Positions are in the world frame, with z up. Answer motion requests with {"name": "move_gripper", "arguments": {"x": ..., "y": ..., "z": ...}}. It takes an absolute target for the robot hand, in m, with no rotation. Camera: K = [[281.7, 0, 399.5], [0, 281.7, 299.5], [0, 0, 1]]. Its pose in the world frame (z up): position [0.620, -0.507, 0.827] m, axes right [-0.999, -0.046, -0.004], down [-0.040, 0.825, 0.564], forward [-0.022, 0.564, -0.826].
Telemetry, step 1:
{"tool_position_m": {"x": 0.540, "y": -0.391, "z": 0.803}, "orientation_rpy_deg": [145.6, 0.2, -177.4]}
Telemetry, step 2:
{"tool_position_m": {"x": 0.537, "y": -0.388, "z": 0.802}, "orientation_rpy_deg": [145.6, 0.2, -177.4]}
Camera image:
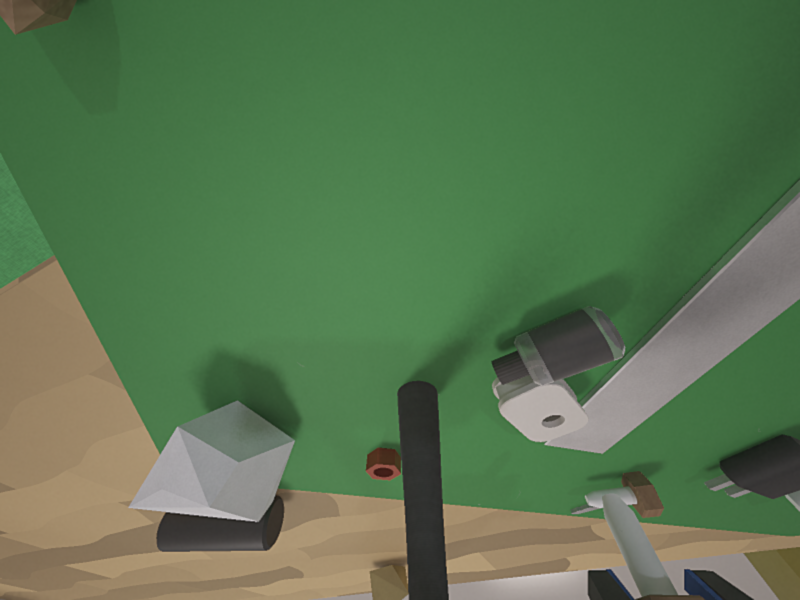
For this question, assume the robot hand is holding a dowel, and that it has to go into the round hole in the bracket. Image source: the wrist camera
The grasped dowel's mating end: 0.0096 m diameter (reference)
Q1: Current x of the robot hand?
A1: 0.537

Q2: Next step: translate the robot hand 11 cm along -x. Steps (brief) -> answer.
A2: Now at {"x": 0.537, "y": -0.388, "z": 0.802}
Move by {"x": -0.110, "y": 0.000, "z": 0.000}
x: 0.537 - 0.110 = 0.427
y: -0.388 + 0.000 = -0.388
z: 0.802 + 0.000 = 0.802
=> {"name": "move_gripper", "arguments": {"x": 0.427, "y": -0.388, "z": 0.802}}

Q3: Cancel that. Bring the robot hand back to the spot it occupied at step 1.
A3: {"name": "move_gripper", "arguments": {"x": 0.540, "y": -0.391, "z": 0.803}}

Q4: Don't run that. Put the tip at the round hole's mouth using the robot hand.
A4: {"name": "move_gripper", "arguments": {"x": 0.543, "y": -0.385, "z": 0.769}}
